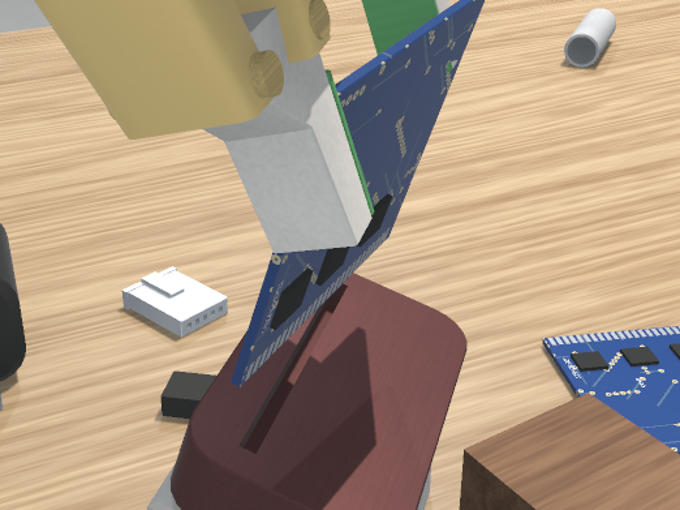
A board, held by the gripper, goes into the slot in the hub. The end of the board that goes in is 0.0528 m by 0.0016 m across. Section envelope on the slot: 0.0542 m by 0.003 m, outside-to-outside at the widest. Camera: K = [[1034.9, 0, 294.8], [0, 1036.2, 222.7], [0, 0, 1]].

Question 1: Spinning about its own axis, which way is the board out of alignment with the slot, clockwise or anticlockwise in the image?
It's out clockwise.

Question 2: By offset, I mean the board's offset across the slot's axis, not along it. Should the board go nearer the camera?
No

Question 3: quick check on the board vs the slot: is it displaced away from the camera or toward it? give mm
toward the camera, 3 mm

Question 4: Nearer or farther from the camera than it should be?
nearer

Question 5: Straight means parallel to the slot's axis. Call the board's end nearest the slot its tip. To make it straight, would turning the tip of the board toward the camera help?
Yes

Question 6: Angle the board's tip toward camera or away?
toward

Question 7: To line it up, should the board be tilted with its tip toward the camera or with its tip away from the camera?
Tilt it 5° with its tip toward the camera.

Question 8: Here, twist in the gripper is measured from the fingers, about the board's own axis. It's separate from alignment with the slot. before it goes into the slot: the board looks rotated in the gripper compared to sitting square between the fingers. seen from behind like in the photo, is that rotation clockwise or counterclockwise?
clockwise

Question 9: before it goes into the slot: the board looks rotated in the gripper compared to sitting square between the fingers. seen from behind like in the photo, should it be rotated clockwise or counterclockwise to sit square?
counterclockwise
